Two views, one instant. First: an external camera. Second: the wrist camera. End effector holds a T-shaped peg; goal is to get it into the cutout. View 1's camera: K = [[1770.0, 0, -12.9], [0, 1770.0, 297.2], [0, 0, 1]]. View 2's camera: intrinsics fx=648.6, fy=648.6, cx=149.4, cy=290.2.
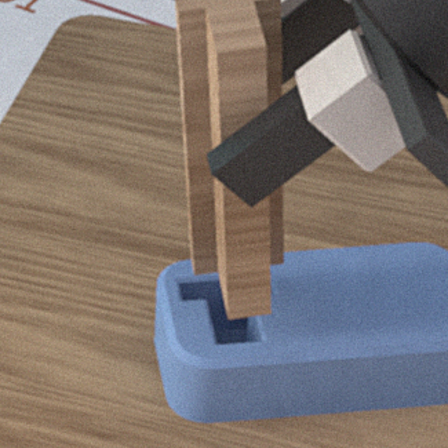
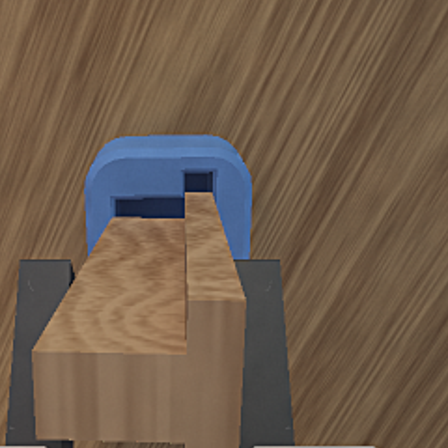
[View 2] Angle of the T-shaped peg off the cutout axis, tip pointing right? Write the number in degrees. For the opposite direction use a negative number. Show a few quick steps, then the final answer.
Tip at (161, 240)
50 mm back along its center line: (151, 301)
If it were straight, that would be at (160, 326)
The difference has a component of 8.8 px left
At about 5.75 px/mm, that's 8.8 / 5.75 = 1.5 mm
Its rear end leans asin(1.5 / 50) = 2° that way, so its tip points right
So: 2
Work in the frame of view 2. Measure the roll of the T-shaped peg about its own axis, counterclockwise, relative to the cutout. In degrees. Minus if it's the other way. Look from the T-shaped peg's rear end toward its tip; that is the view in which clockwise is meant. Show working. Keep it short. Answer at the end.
Across its tip, its midline runs from (112, 240) to (210, 241)
Matched to the cutout, that would run from (112, 241) to (210, 240)
So it's rolled about 1° clockwise
So: -1
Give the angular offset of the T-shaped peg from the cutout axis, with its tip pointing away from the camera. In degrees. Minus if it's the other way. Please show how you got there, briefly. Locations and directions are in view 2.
If it were straight, the T-shaped peg would be seen about 17° from end-on
It's seen about 12° from end-on
Its rear end leans 17 - 12 = 5° closer to the camera, so its tip points farther from the camera
So: 5
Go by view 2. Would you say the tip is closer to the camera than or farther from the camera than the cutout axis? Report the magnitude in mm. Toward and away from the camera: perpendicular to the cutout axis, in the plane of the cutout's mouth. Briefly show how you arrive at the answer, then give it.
View 2: tip at (161, 240), cutout at (163, 222)
View 1: tip at (242, 284), cutout at (231, 308)
Let g be the gap along the axis, d the offset away from view 2's camera, and s the offset to the right in view 2
s ≈ -0.6 mm
In view 2 it looks 4.6 mm out along the axis: 0.27 g + 0.96 d + 0.01 s = 4.6
In view 1 it looks 6.6 mm out along the axis: 0.73 g + 0.15 d + 0.67 s = 6.6
Solving: g = 9.1 mm, d = 2.2 mm
So: 2.2 mm farther
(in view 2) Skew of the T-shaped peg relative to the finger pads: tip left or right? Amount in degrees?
3° right
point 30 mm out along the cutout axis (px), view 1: (238, 224)
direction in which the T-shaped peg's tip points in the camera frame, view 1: [0.13, 0.70, 0.71]
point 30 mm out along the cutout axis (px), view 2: (163, 260)
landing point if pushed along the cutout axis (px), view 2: (161, 230)
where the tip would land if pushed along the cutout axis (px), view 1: (240, 309)
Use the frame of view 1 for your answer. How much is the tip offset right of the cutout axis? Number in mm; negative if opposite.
2.3
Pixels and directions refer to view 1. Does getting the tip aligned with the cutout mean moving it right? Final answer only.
no
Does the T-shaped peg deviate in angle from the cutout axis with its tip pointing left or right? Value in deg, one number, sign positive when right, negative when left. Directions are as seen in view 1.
5
